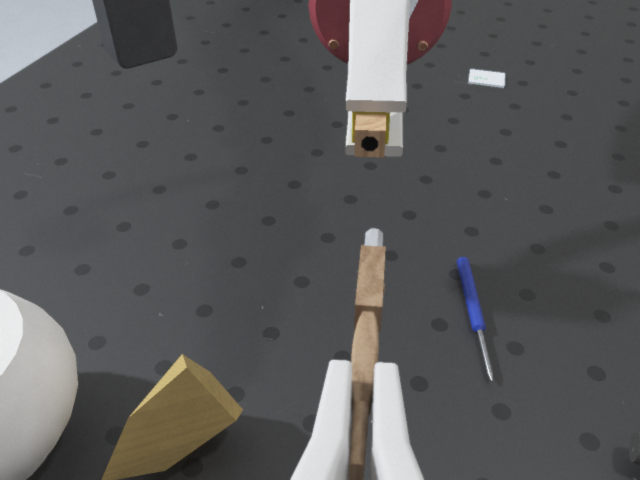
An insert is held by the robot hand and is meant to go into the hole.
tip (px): (374, 235)
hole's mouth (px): (369, 143)
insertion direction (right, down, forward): [0.09, -0.62, 0.78]
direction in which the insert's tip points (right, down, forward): [0.11, -0.62, 0.78]
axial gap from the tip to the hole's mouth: 48 mm
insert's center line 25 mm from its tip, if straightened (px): (372, 296)
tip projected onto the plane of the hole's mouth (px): (376, 149)

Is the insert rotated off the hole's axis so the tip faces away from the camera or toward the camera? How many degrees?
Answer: 0.1° away

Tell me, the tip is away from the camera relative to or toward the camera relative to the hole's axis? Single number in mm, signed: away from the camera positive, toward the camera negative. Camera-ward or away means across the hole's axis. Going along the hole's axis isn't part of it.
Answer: 2

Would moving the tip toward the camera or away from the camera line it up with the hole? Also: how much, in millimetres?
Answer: 2 mm toward

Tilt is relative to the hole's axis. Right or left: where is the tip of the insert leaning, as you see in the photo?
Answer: right
